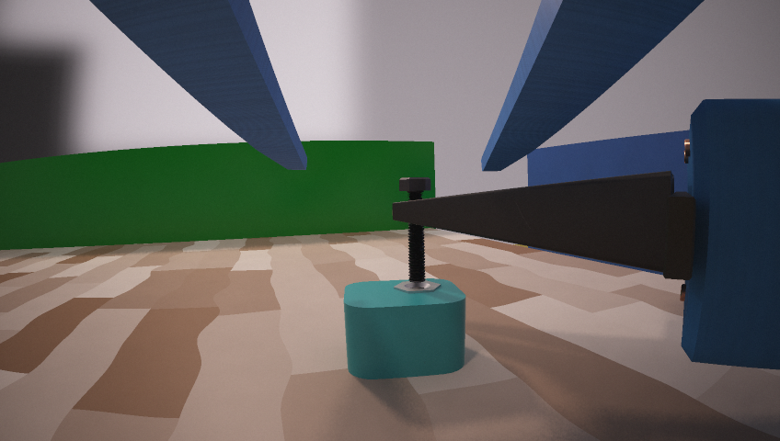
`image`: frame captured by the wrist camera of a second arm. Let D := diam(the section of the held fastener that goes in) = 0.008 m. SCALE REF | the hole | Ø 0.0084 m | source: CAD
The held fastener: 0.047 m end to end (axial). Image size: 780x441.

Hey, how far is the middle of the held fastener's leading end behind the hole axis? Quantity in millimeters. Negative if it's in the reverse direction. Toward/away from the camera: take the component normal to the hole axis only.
0
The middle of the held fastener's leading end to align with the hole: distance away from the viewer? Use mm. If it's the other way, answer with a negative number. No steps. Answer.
0
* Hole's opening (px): [417, 285]
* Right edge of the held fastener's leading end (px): [425, 280]
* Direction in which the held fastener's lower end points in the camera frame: [0.03, 1.00, 0.08]
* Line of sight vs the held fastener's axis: 77°
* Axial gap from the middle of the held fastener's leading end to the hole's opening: 2 mm
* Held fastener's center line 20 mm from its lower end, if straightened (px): [416, 238]
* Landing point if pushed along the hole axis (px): [417, 285]
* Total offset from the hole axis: 0 mm
